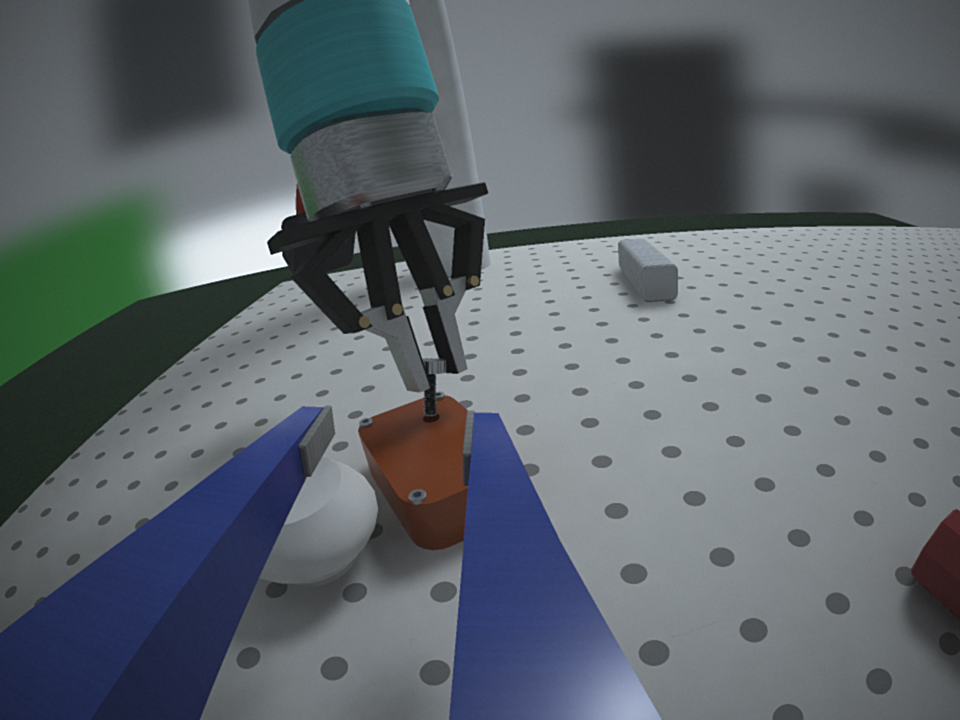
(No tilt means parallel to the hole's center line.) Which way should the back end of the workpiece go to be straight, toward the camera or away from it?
Toward the camera, by 17°.
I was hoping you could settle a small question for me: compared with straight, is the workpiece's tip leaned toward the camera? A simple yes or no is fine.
Yes
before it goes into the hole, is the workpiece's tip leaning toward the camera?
yes
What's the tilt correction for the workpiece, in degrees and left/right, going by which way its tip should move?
12° right
